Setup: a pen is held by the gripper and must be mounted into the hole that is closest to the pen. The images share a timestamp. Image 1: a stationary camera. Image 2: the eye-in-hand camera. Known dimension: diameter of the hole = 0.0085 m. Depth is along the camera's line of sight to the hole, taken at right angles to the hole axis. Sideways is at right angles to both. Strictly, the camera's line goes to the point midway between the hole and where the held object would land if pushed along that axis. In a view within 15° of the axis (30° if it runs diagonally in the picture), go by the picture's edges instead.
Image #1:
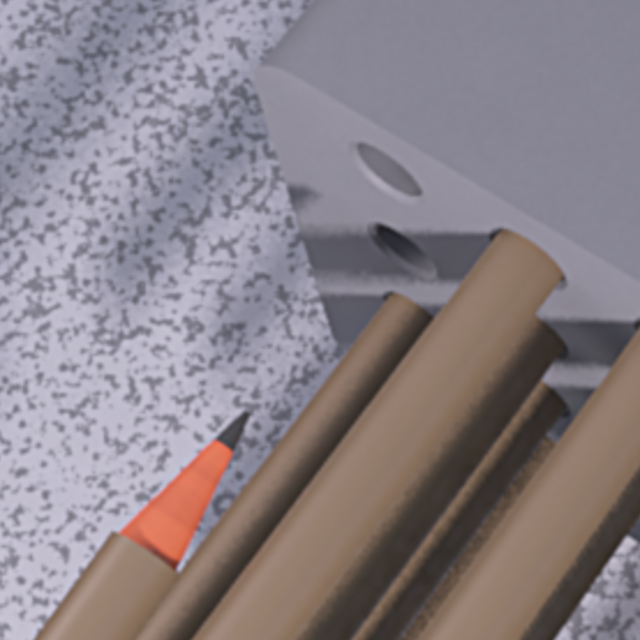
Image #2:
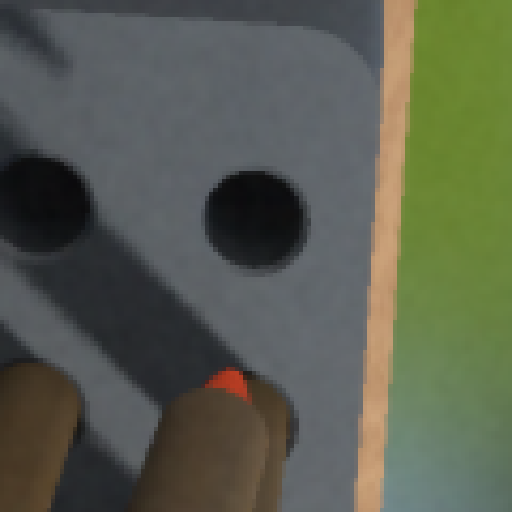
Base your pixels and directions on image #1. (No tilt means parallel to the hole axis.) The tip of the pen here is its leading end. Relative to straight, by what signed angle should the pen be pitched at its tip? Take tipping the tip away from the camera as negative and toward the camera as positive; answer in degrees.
-2°
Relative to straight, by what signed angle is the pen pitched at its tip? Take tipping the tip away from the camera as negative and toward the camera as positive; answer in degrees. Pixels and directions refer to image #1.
+2°
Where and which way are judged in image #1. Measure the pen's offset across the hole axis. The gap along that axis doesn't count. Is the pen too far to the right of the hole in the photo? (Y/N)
Y
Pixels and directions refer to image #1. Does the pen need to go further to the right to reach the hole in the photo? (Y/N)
N
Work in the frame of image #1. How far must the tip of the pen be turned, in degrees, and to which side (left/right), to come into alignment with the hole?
2 degrees, right
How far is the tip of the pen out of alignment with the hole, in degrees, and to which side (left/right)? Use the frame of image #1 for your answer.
2 degrees, left
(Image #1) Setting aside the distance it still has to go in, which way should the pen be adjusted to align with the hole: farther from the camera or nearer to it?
Farther
